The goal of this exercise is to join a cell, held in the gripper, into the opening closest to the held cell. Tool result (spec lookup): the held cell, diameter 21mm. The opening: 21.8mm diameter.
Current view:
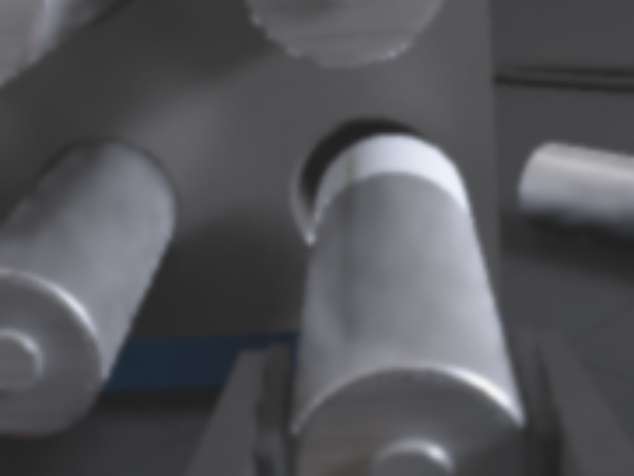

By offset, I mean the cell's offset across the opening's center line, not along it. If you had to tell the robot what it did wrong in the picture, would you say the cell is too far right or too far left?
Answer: I'd say it's too far right.
